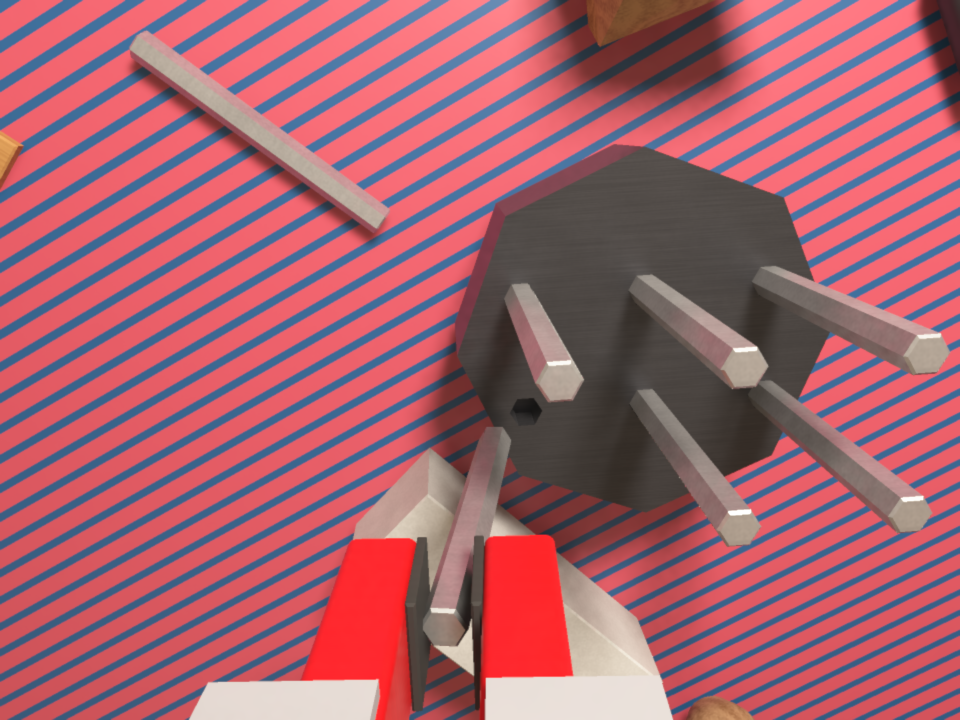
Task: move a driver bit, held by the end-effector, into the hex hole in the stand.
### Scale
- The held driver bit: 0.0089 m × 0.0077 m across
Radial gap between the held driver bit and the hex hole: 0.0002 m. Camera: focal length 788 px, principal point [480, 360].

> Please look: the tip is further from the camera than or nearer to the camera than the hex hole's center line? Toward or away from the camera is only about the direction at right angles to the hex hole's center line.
further
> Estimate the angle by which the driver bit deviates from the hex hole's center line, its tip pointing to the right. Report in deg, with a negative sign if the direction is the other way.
10
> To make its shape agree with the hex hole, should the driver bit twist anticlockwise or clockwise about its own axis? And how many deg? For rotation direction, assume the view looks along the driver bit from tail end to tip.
2° anticlockwise
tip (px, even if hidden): [495, 439]
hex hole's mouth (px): [526, 411]
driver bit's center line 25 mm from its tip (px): [484, 479]
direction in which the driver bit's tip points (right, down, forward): [0.13, -0.30, 0.95]
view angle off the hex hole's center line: 21°
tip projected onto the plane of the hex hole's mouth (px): [493, 430]
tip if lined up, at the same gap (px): [528, 420]
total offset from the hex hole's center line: 0.0106 m
